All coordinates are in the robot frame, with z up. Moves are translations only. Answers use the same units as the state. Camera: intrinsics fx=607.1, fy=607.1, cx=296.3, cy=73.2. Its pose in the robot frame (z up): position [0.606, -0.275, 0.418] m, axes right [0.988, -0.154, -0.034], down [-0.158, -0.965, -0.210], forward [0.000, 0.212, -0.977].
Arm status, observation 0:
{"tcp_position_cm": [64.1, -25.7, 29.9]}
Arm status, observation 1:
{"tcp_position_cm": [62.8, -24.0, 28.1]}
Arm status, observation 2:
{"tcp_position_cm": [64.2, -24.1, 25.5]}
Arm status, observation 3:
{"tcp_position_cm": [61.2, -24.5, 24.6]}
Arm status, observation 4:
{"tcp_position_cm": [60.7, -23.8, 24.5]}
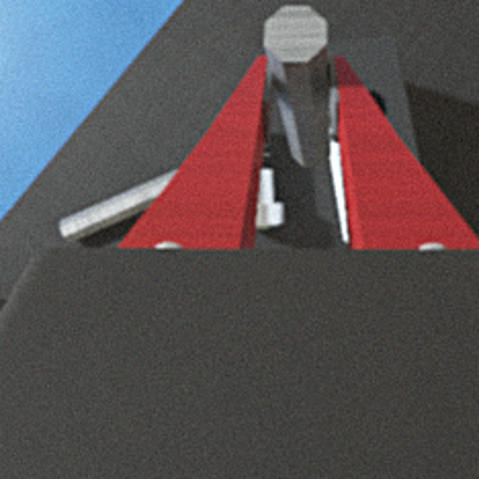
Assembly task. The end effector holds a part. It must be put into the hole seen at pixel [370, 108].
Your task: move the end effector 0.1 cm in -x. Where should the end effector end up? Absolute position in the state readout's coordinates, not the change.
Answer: [60.6, -23.8, 24.5]

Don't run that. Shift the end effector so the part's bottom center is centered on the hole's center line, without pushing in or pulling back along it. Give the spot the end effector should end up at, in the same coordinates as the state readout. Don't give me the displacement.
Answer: [63.9, -21.8, 24.5]
